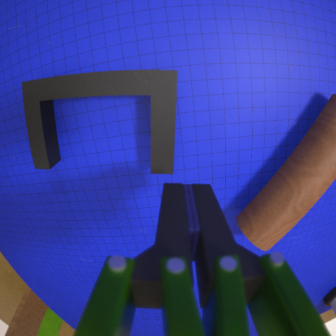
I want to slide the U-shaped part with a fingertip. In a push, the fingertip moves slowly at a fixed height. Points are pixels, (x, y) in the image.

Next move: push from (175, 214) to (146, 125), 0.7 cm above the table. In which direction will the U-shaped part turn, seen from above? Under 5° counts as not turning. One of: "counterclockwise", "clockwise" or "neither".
counterclockwise
